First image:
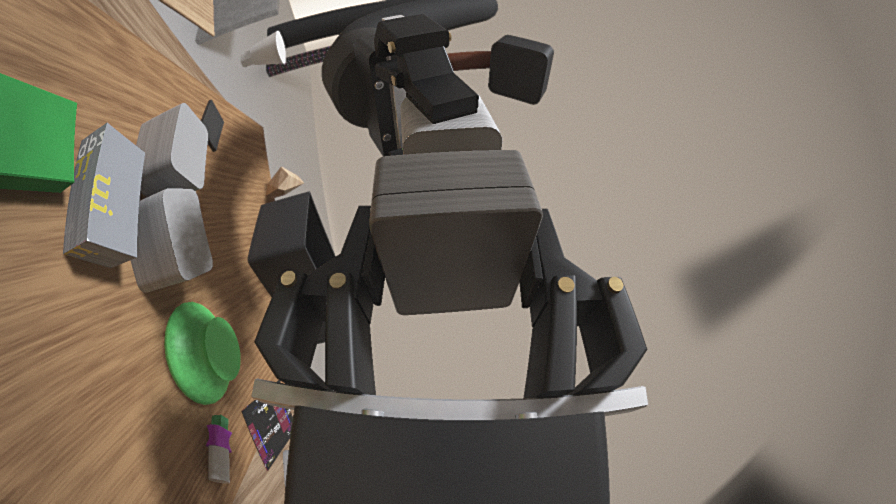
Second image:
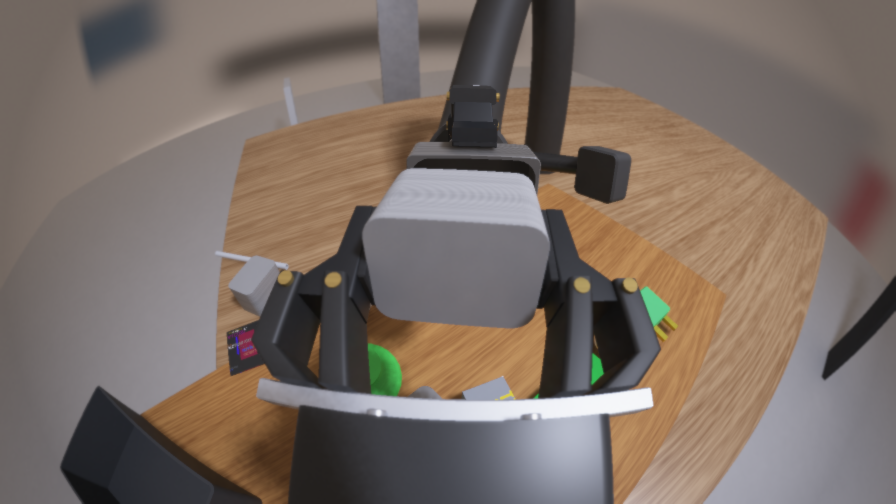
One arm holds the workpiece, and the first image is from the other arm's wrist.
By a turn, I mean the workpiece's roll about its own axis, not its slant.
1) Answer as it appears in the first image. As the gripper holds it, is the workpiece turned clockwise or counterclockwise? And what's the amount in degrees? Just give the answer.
0.1° clockwise
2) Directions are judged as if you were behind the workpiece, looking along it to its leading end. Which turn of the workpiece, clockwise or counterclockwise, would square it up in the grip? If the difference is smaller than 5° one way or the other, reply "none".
none
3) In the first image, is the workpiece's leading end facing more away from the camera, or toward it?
Toward
